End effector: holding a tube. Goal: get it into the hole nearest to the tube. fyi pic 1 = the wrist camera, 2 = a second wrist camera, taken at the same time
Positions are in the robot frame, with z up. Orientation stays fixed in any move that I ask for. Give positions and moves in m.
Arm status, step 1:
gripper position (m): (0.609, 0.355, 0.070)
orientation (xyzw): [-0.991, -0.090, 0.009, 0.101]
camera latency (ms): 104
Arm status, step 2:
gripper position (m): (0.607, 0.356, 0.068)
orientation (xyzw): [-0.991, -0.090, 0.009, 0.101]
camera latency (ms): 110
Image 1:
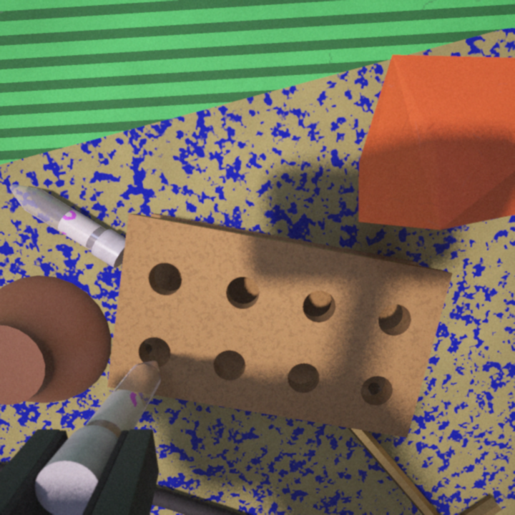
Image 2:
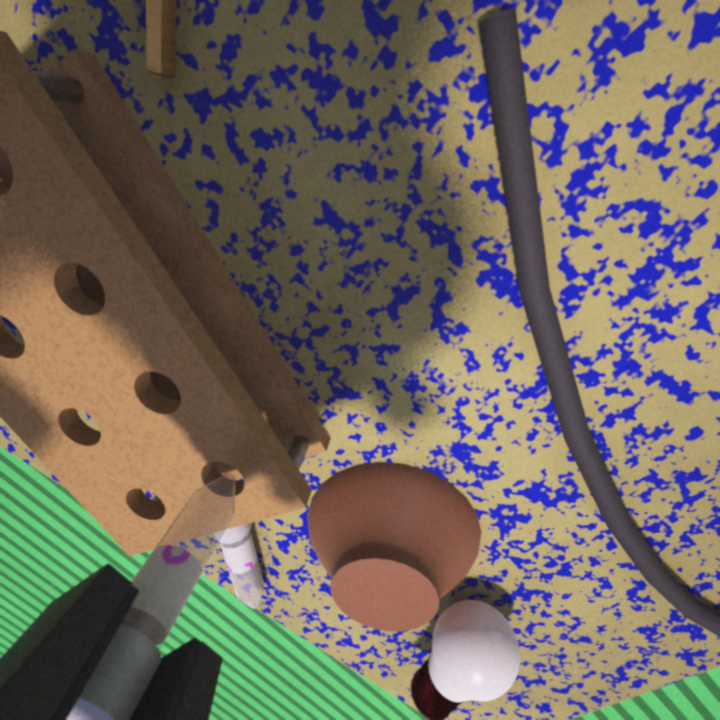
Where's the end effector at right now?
(0.607, 0.356, 0.068)

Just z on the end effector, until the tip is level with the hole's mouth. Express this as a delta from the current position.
(0.000, 0.000, -0.001)

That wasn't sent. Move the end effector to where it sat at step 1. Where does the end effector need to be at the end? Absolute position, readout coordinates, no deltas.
(0.609, 0.355, 0.070)
